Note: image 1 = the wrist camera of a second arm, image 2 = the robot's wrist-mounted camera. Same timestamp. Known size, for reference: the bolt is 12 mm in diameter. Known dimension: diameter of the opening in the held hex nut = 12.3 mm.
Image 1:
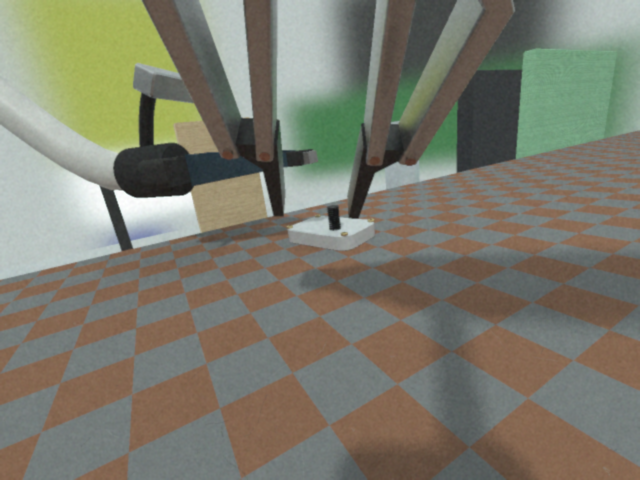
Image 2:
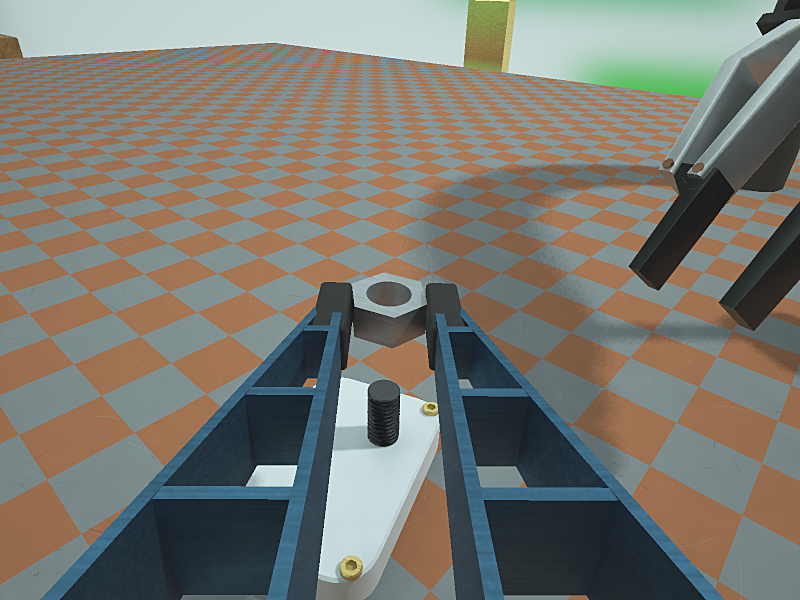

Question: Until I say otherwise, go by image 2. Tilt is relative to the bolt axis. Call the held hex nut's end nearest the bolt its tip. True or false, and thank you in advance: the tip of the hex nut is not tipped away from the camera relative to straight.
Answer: False
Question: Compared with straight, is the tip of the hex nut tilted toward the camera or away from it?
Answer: The tip is tilted 3° away from the camera.
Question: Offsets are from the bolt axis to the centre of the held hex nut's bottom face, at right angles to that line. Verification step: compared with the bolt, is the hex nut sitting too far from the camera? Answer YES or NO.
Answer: NO
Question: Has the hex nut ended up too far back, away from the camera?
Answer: No
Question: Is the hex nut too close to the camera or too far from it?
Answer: Too close
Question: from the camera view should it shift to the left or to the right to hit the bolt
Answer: to the left
